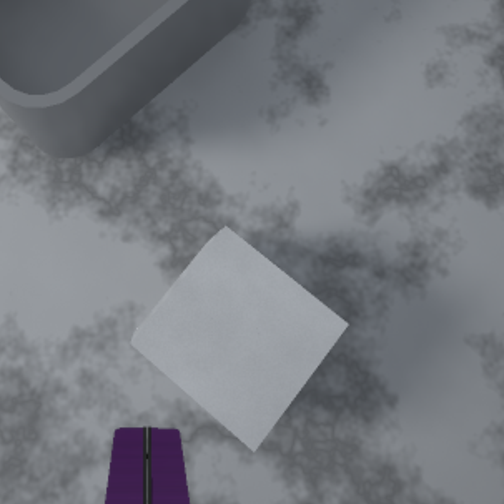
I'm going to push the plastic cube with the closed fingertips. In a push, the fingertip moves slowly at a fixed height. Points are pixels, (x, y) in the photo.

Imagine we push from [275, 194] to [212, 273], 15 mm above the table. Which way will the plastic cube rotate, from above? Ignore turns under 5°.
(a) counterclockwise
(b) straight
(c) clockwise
a
